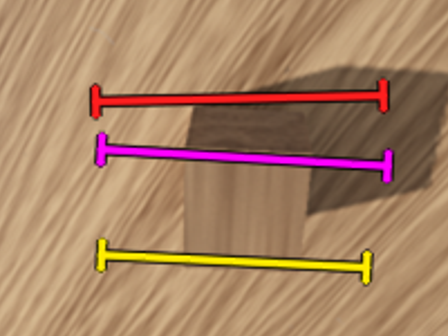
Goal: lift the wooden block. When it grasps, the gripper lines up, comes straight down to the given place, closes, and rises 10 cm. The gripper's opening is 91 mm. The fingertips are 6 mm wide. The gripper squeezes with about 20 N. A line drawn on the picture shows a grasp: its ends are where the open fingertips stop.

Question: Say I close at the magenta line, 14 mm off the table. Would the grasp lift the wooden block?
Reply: Yes
